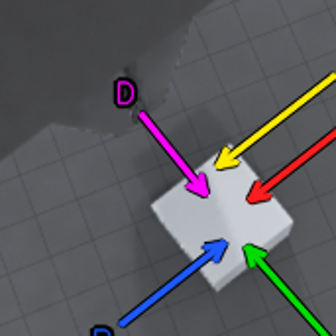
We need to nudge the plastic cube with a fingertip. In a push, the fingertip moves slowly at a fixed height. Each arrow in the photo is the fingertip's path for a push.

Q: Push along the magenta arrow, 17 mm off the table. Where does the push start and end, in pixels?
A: From (142, 114) to (205, 193)

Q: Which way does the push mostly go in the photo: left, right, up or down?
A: down

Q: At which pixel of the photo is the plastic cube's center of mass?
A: (223, 220)

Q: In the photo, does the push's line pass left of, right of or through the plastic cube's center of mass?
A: Through it

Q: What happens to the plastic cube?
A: It slides along with almost no turn.
